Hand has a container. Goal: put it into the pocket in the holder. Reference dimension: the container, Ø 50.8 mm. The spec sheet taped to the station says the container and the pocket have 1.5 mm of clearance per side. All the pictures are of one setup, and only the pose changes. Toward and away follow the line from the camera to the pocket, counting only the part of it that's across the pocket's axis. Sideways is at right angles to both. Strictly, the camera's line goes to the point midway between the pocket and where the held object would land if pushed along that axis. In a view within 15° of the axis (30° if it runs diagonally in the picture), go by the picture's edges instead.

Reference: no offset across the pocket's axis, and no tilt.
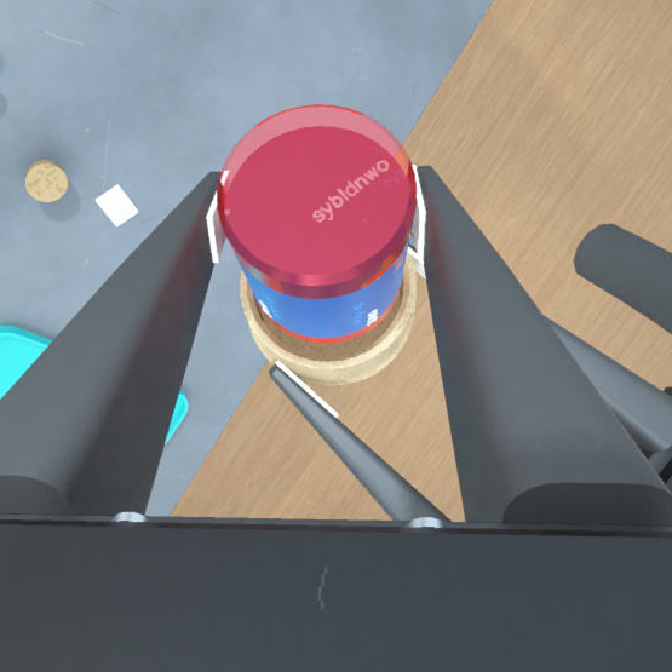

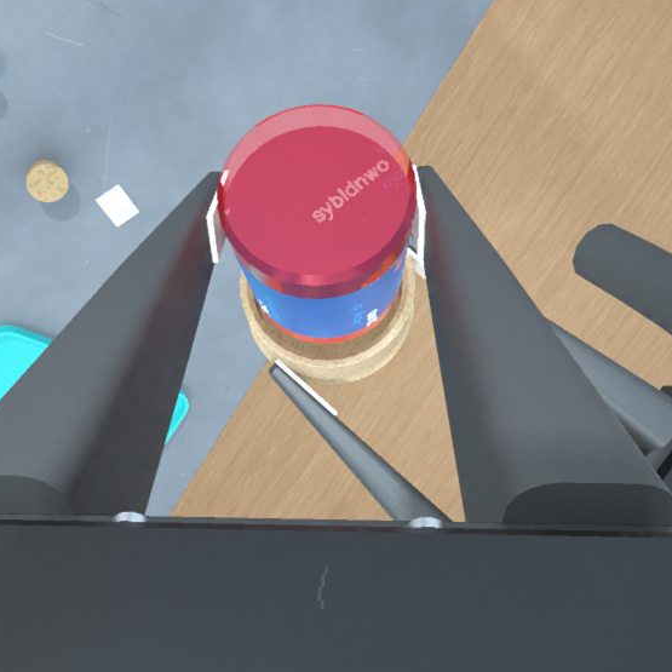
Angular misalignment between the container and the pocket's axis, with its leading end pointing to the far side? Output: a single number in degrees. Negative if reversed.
0.0
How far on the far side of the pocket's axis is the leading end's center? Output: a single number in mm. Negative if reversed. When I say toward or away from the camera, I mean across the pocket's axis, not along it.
-1

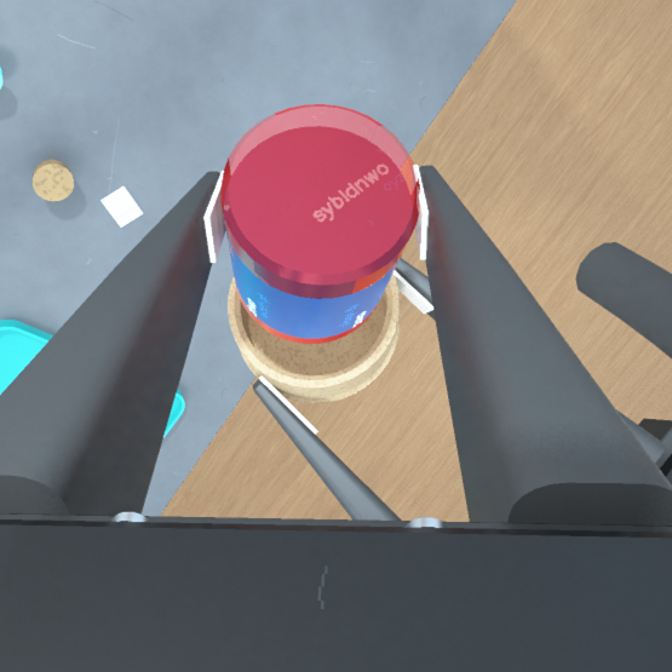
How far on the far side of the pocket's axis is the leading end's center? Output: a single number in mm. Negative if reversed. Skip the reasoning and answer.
5

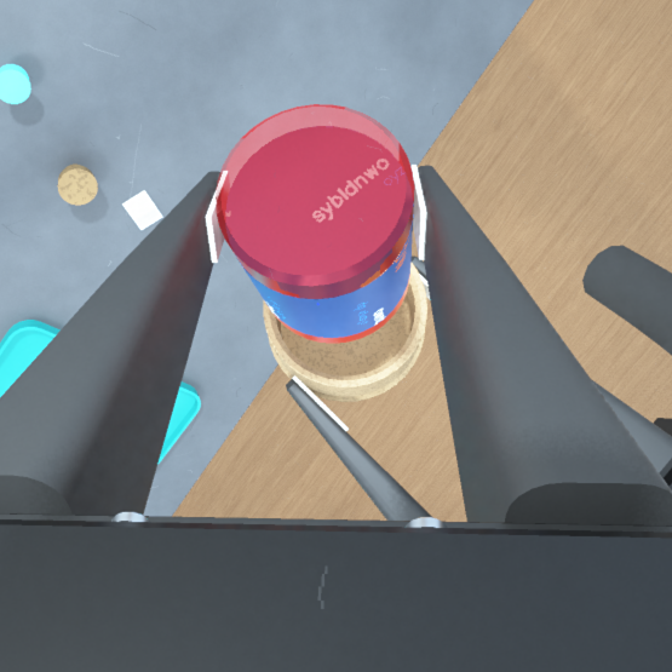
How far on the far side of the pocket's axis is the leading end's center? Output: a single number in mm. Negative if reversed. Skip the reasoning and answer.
3

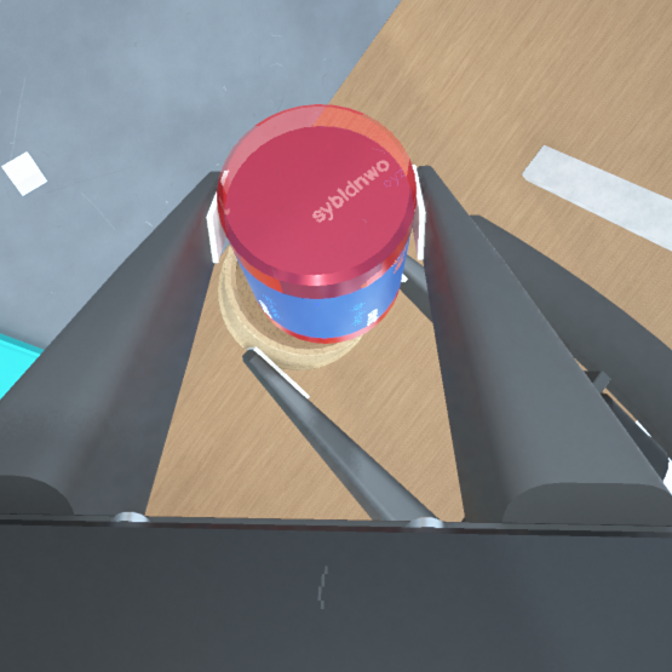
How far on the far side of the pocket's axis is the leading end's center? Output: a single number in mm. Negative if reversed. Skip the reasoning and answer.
-5

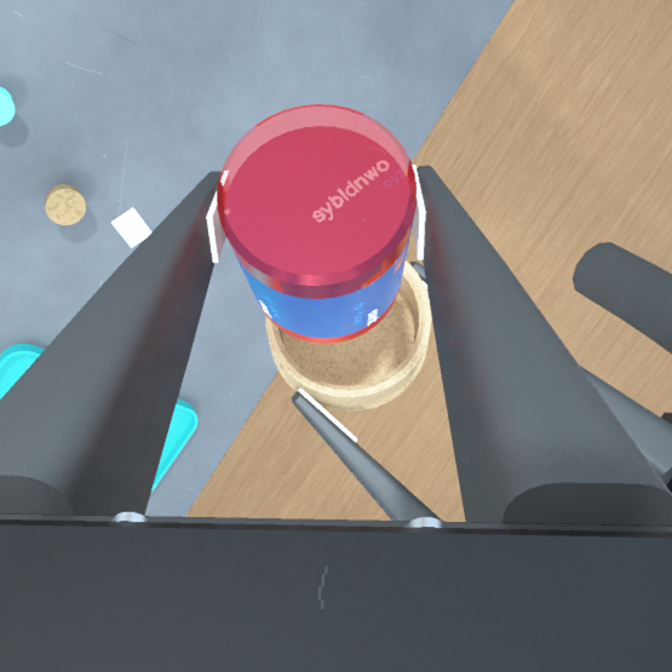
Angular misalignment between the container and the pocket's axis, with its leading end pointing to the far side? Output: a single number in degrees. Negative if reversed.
0.7
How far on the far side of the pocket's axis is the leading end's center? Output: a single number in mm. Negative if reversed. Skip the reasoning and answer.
7

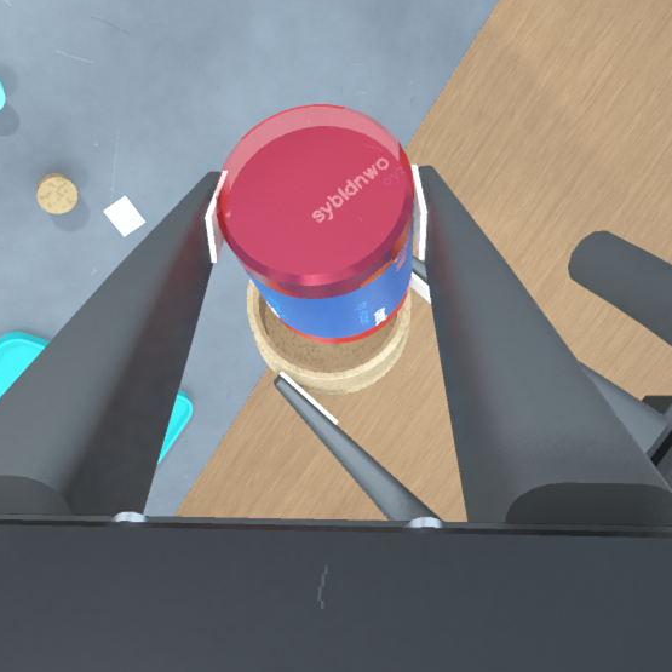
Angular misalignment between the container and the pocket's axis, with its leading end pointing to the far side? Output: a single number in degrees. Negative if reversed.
-0.5

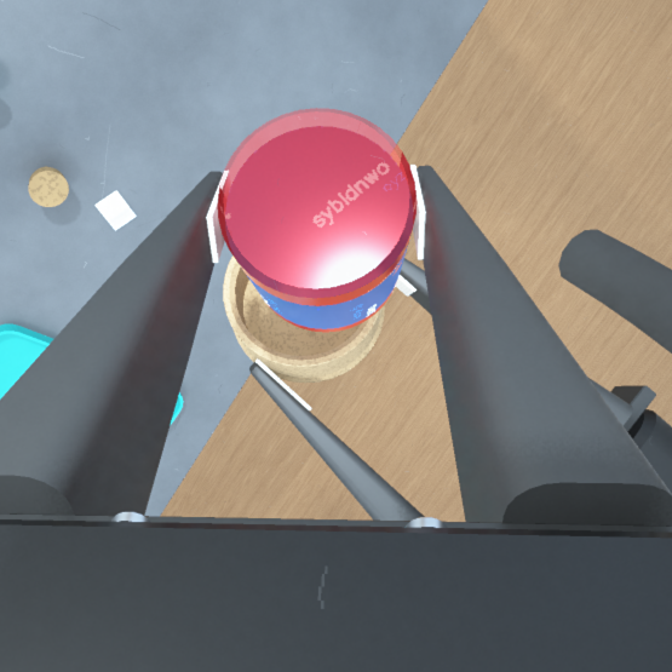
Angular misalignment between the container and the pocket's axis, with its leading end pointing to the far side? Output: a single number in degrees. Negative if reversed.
6.2
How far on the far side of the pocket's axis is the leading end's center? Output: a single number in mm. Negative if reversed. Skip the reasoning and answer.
-2
